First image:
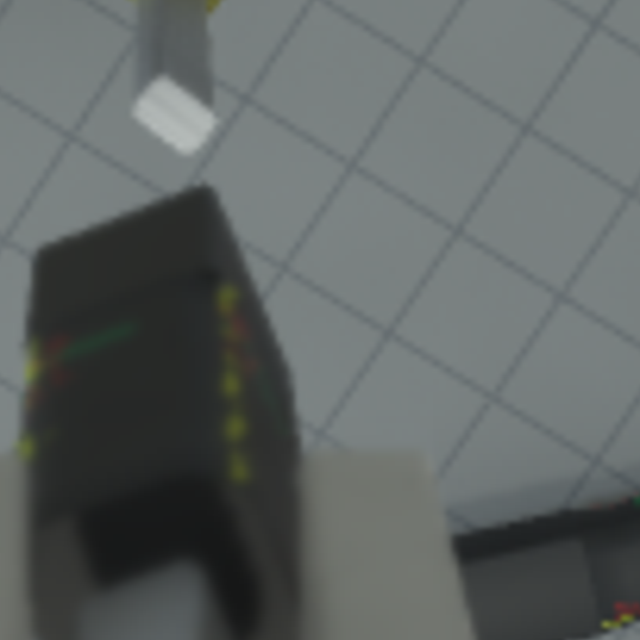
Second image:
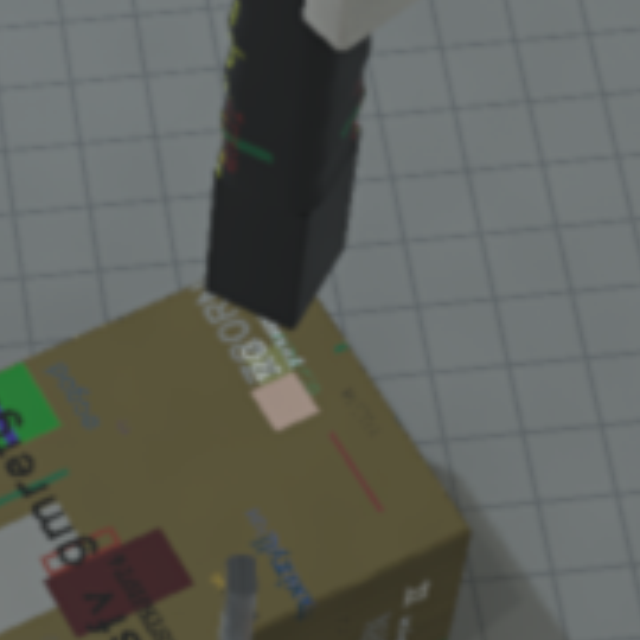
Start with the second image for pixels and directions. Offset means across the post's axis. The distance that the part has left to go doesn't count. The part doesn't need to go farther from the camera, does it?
No, it doesn't.
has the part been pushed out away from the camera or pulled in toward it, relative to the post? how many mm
pushed out away from the camera, 1.3 mm
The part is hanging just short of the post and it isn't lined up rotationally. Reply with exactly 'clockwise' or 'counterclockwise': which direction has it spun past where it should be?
clockwise
